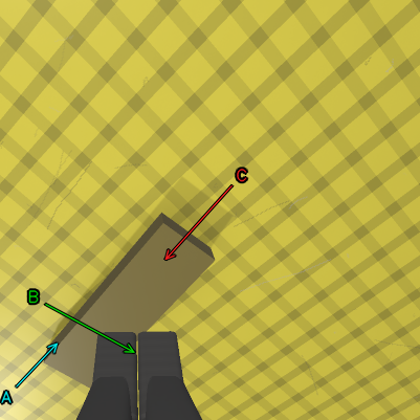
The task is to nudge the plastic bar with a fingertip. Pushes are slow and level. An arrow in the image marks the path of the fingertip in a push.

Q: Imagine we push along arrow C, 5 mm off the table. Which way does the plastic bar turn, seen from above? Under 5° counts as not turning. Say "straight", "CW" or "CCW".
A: straight
